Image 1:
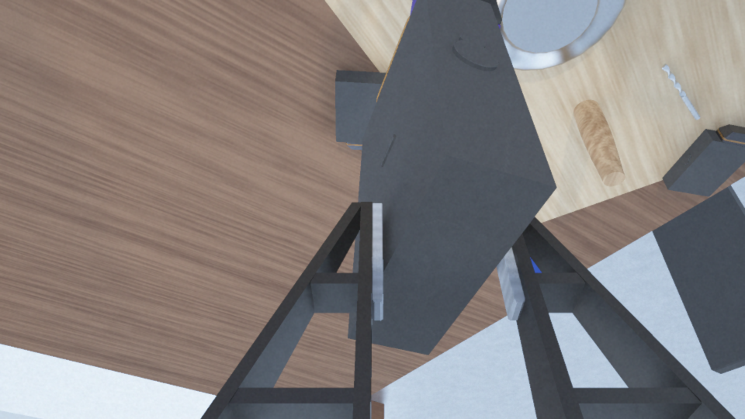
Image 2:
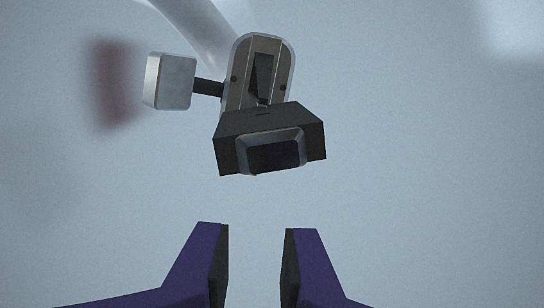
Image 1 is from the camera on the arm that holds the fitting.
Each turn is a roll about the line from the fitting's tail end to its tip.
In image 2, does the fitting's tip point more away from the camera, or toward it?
Toward
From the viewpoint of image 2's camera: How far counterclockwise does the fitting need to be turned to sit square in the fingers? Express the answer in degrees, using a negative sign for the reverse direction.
-19
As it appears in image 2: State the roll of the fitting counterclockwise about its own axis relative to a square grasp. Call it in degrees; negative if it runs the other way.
19
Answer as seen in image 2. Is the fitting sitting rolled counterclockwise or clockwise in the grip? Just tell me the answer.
Counterclockwise
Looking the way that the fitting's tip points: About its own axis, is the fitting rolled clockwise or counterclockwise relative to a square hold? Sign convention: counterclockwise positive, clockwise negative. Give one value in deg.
-19
